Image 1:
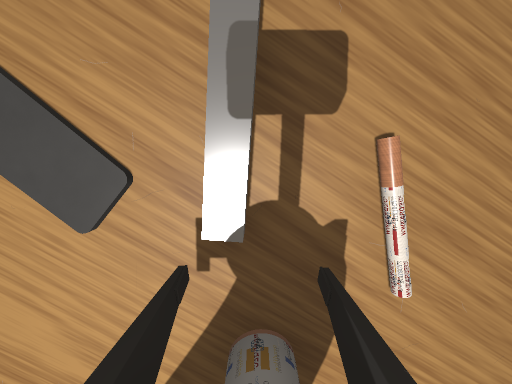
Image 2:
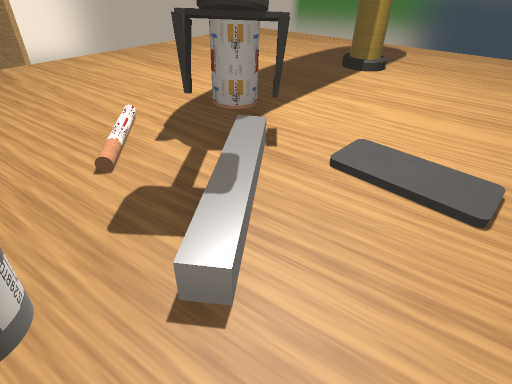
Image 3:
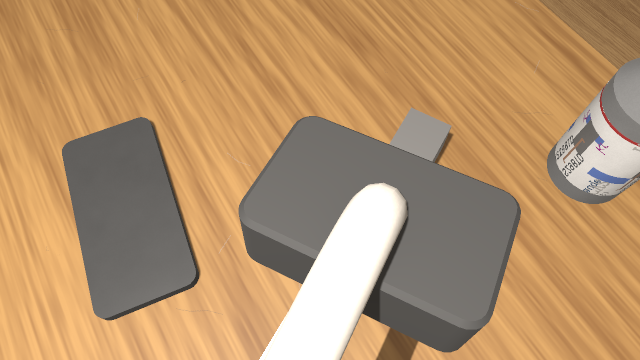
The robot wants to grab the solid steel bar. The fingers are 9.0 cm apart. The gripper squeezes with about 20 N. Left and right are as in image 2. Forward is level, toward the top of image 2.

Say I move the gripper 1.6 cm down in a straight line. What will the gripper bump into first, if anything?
Nothing
